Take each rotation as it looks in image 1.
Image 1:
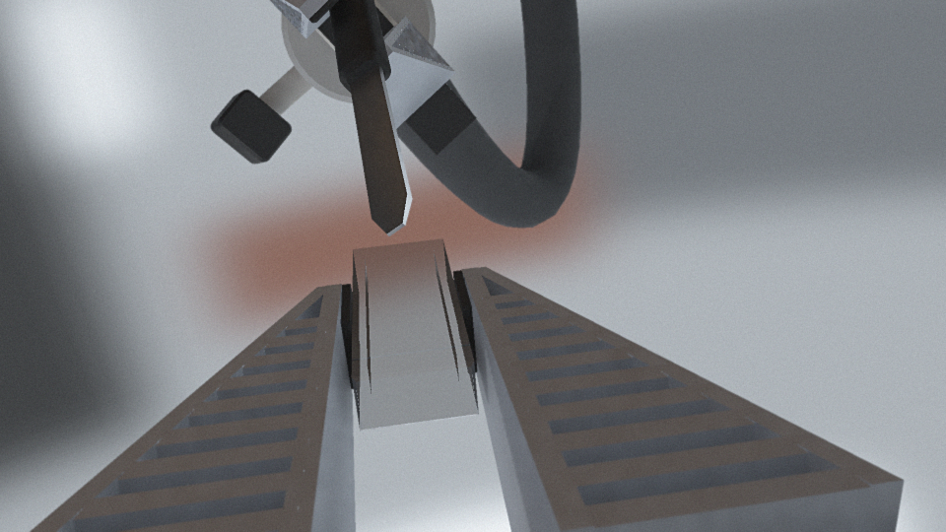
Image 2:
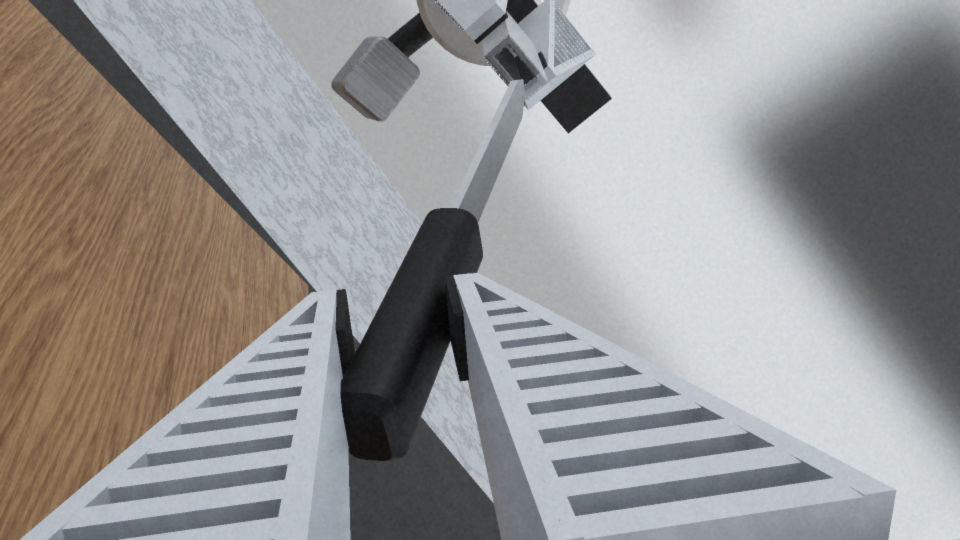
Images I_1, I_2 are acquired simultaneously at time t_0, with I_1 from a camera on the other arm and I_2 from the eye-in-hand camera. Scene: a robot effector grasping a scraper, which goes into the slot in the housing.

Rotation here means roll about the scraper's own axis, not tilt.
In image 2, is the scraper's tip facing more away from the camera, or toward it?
Away

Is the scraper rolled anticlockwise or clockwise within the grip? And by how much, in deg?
6.0° clockwise
